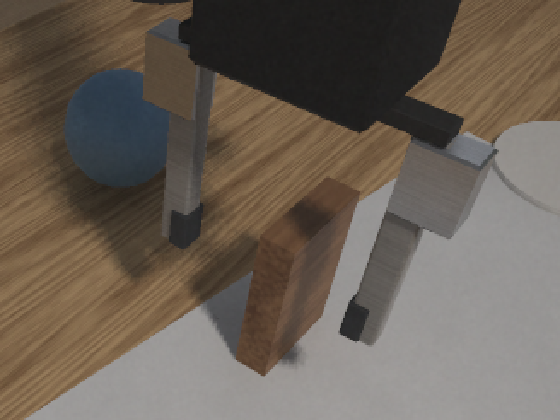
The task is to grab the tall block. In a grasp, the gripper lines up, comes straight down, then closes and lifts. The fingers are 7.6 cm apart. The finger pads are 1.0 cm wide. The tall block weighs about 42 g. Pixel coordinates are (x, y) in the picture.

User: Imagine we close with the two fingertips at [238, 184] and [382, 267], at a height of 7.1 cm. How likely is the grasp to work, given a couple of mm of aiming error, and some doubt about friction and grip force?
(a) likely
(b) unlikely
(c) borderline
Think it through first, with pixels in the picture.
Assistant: Way in: clear.
The fingers overlap it by 0.6 cm from their tips.
Width at the pads: 1.7 cm
Once gripped, the pads press on it head-on.
Weight: about 42 g
Center of mass: [294, 280], 0.1 cm horizontally from the middle of where it's gripped
The pads can hold that.
Answer: a
